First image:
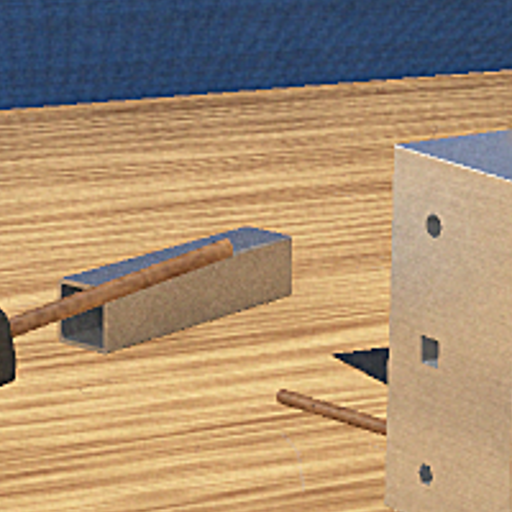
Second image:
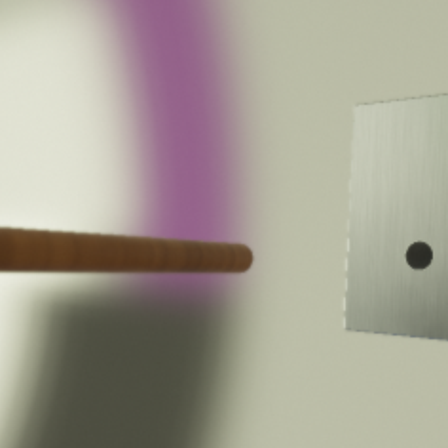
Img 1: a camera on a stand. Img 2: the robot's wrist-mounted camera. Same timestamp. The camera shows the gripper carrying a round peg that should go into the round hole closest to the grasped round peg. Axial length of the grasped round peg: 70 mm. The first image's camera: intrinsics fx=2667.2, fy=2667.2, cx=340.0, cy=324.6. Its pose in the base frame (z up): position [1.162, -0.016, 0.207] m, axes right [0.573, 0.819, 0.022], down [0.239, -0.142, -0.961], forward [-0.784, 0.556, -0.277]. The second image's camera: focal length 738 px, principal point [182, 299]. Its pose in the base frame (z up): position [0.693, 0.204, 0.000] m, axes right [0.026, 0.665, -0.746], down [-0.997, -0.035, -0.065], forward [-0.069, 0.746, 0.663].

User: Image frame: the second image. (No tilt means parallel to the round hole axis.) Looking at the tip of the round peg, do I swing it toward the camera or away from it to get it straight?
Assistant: Toward
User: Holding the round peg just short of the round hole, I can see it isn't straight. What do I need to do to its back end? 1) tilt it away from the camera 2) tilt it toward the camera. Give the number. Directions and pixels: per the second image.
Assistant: 1
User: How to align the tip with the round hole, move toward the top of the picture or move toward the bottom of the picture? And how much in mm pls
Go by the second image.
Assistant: Up, 2 mm
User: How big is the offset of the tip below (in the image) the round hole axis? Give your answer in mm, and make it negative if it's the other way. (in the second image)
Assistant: +2
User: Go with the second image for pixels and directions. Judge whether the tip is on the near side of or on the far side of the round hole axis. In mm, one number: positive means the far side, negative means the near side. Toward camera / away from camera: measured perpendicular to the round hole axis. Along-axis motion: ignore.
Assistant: +2
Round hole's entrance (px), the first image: [433, 225]
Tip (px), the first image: [228, 247]
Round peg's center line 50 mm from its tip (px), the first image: [29, 321]
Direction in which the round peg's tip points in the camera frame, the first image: [0.80, -0.32, 0.51]
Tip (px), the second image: [239, 258]
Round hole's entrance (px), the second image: [419, 255]
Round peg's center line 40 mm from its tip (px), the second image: [48, 251]
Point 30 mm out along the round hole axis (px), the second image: [341, 251]
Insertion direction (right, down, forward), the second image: [0.66, -0.02, 0.75]
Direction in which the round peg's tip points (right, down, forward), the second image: [0.52, -0.03, 0.86]
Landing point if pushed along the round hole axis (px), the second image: [409, 264]
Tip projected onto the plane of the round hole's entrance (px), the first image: [429, 216]
